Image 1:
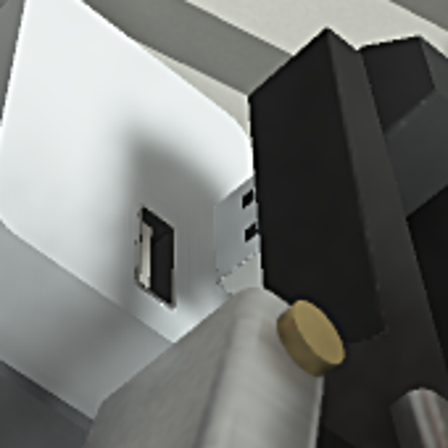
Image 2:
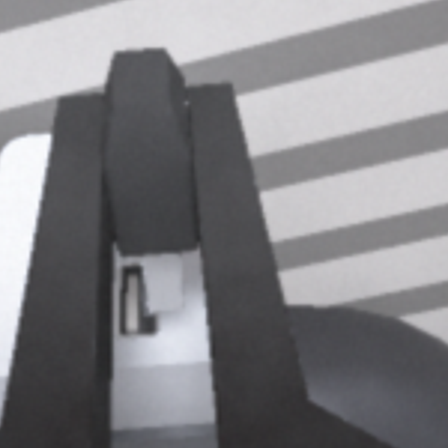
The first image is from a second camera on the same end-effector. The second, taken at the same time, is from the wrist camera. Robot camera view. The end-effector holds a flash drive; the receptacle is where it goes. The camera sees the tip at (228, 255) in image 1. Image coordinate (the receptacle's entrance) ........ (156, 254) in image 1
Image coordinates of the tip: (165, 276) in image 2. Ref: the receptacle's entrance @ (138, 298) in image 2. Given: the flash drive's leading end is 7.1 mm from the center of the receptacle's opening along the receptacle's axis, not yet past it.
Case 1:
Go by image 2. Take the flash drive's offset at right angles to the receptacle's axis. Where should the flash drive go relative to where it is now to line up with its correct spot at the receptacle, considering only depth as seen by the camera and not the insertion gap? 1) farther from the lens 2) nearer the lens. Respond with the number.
1
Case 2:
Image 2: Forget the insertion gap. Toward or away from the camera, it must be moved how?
Away from the camera
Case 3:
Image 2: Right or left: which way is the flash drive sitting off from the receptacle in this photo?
right
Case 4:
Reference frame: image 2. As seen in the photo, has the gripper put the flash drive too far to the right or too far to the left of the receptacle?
It has put it too far to the right.
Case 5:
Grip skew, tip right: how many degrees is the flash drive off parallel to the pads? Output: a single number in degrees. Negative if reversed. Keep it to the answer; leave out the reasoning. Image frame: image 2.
0.2
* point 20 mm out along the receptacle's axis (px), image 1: (282, 151)
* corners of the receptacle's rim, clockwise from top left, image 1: (141, 204), (173, 228), (172, 307), (137, 283)
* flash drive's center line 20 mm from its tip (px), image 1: (360, 147)
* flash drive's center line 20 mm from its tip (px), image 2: (151, 160)
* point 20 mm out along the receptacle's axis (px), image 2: (121, 194)
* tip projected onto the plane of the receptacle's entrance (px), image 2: (169, 310)
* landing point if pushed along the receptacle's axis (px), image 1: (184, 290)
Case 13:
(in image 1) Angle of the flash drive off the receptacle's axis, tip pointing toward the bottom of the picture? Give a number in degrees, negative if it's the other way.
0.7
